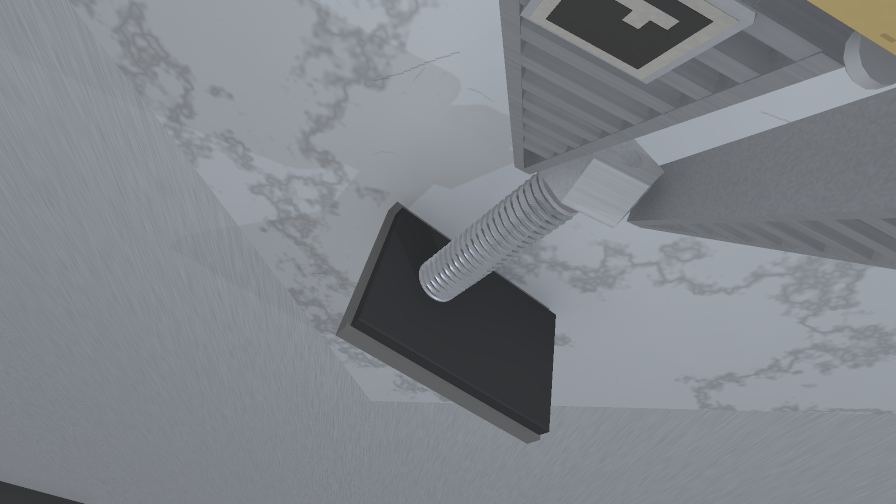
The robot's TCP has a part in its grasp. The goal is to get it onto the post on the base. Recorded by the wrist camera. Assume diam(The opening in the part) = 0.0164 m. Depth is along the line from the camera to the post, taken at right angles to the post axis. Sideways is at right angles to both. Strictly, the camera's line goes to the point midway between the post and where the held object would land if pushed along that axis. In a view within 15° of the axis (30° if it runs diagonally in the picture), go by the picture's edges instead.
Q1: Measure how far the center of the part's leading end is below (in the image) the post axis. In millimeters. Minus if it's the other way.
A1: 3
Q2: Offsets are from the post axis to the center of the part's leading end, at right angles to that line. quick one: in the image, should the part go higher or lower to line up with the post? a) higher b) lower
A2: a
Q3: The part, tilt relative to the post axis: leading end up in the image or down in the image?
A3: down
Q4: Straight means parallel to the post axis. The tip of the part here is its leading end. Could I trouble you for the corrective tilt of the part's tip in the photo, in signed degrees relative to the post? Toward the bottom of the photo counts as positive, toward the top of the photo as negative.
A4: -16°
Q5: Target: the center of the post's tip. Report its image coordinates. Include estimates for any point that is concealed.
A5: [561, 190]
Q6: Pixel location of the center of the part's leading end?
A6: [582, 188]
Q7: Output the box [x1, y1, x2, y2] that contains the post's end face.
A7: [542, 167, 579, 213]
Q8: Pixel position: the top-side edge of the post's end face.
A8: [545, 168]
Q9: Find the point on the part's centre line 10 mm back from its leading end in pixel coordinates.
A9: [605, 157]
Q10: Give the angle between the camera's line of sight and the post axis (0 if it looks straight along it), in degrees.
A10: 64°
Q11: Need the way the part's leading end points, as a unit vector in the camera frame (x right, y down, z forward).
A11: [-0.41, 0.68, 0.61]
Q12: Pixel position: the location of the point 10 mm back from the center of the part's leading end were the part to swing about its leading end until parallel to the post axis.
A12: [613, 165]
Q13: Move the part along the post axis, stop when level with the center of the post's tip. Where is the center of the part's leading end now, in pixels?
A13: [566, 199]
